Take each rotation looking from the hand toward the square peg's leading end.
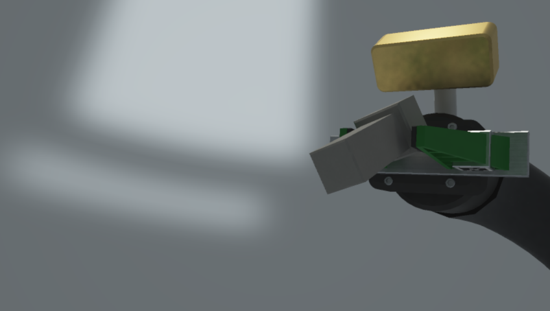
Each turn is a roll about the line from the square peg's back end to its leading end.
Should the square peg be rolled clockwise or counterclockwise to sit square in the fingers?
Counterclockwise

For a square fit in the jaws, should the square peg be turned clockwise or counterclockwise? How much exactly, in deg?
19 degrees counterclockwise
